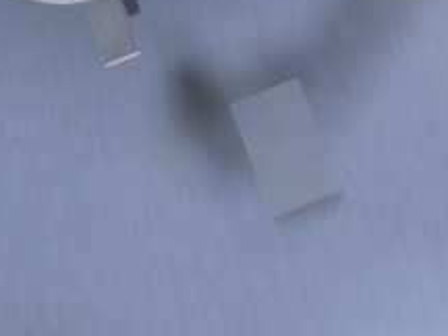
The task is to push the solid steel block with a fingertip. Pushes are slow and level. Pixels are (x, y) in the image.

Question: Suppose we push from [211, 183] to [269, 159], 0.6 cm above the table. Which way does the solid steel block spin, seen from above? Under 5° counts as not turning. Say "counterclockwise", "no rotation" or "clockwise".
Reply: no rotation
